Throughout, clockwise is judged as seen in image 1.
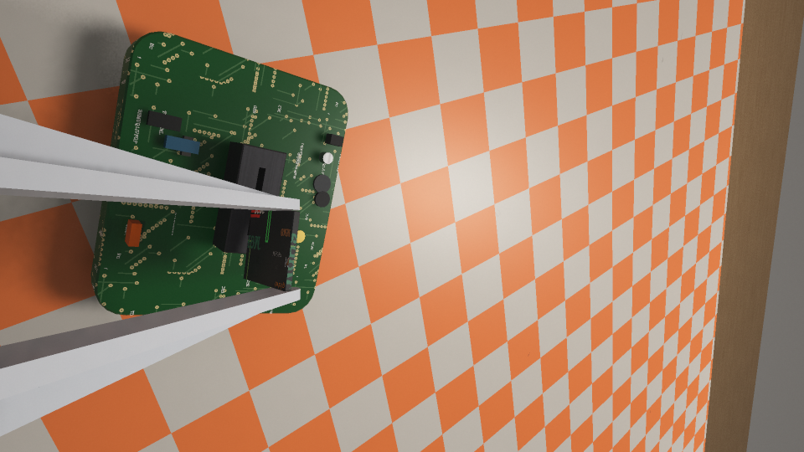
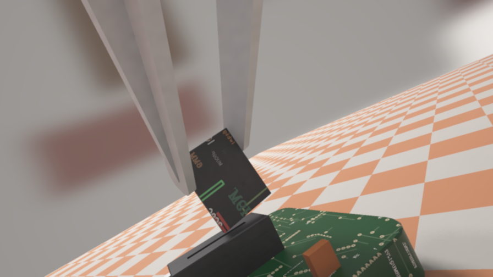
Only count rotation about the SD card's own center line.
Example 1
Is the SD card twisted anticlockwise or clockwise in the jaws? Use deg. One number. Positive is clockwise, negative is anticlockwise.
6
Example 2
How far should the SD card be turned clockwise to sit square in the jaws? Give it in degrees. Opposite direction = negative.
-6
